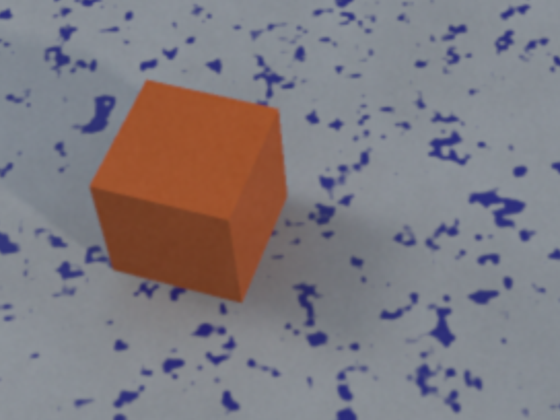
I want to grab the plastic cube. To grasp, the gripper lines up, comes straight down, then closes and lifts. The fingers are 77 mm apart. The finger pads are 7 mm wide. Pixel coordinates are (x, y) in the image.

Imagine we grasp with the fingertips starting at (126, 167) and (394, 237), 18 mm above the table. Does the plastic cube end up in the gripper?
Yes
